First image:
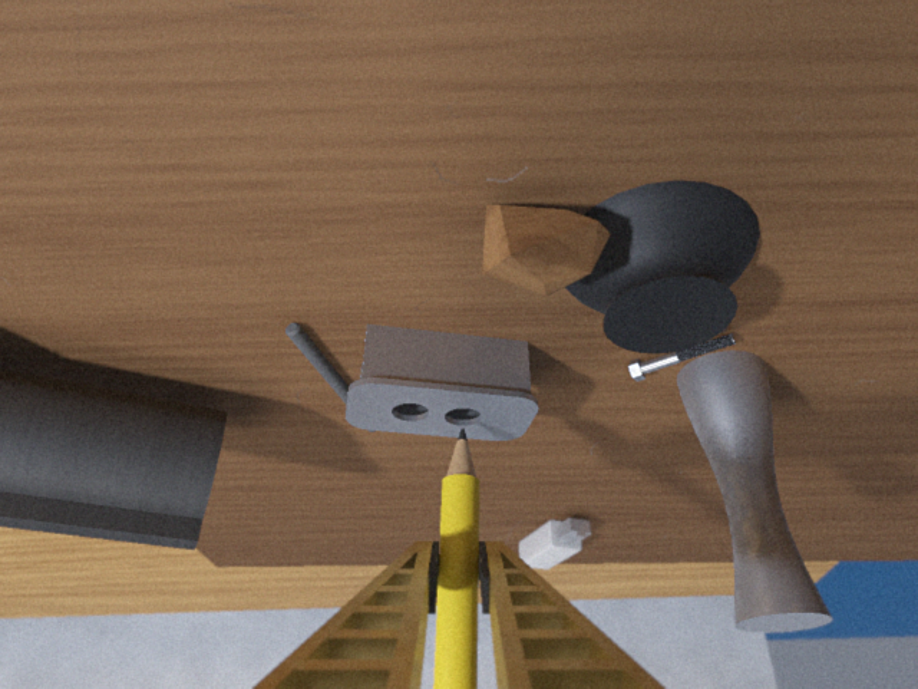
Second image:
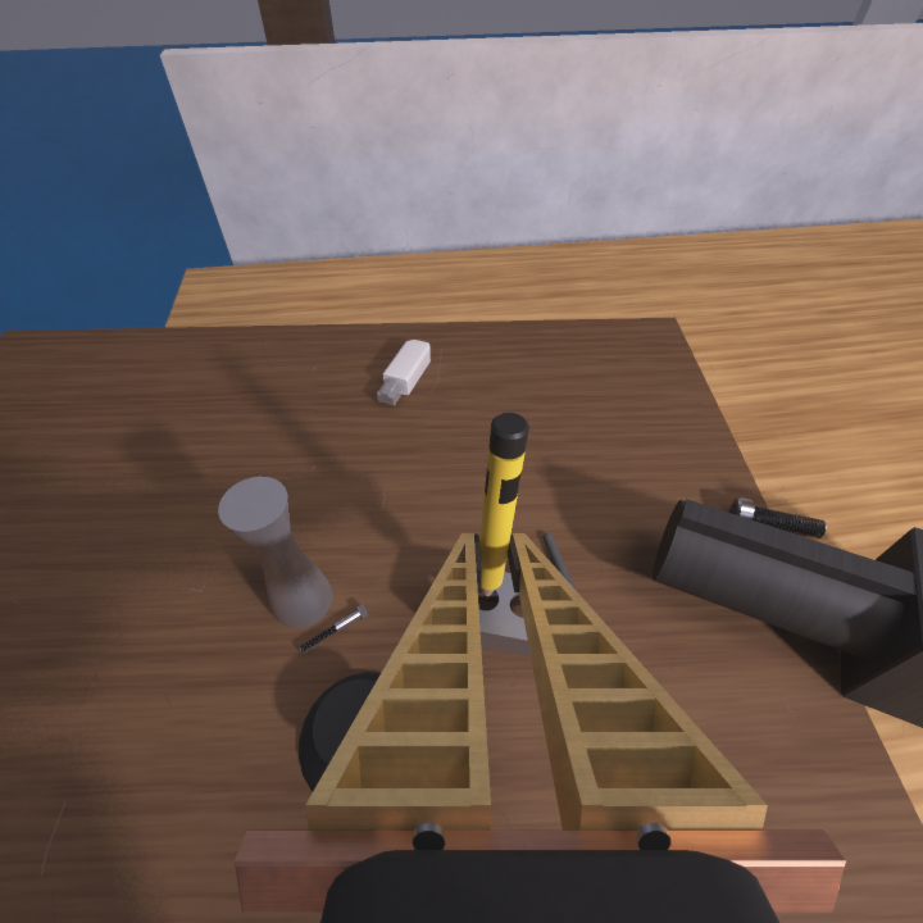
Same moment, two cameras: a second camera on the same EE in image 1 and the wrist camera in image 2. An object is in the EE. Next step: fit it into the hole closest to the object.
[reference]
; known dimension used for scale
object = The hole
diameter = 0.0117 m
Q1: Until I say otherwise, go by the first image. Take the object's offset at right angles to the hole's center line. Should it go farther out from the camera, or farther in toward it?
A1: Farther out from the camera, 2.0 mm.
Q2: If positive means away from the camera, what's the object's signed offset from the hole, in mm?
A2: -2.0 mm
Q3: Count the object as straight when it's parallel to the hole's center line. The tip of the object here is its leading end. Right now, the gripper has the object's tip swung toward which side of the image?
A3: Right
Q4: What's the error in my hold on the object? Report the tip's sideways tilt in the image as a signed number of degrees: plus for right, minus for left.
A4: 2°
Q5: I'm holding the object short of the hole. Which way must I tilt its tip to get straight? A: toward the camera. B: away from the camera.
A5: B
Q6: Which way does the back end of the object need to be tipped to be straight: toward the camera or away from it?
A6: The back end needs to be tipped toward the camera.
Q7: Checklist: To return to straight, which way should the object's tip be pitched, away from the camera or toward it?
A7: The tip should be pitched 2° away from the camera.
